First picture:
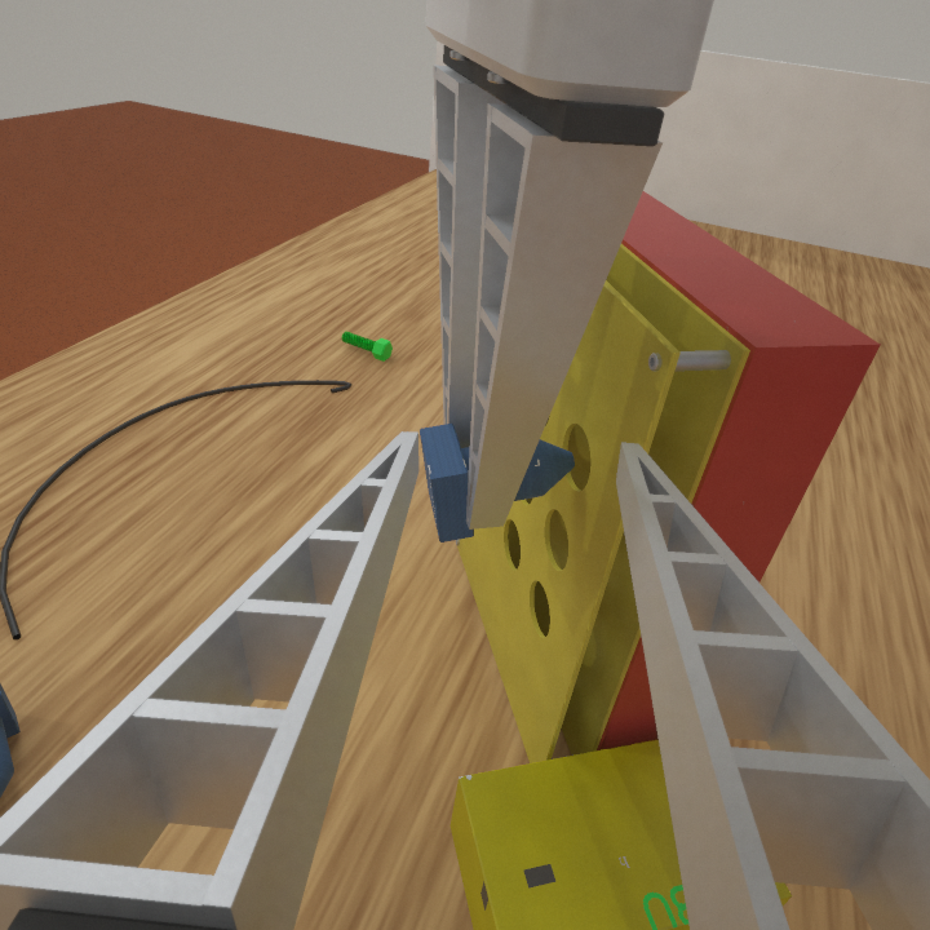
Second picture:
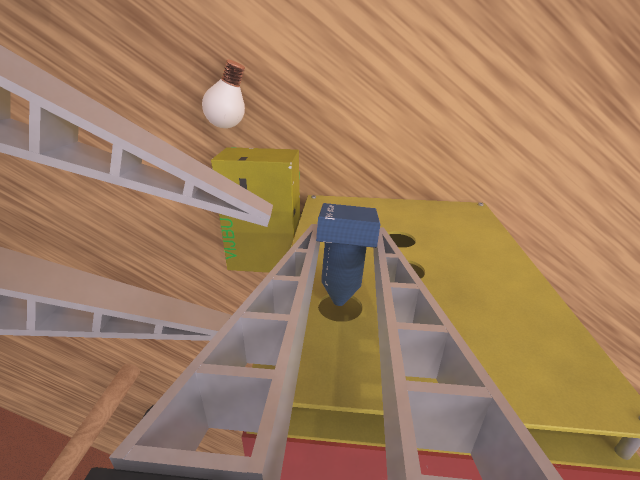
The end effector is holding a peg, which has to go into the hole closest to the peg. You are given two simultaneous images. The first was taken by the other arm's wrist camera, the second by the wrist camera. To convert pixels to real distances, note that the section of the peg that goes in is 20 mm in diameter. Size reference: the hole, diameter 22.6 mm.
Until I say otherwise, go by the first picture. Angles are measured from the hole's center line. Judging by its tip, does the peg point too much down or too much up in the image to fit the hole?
up
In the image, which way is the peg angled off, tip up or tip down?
Tip up
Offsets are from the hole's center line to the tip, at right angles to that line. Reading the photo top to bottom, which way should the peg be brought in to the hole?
Toward the top
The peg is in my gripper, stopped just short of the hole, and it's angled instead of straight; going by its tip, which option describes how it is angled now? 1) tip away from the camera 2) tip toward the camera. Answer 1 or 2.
2
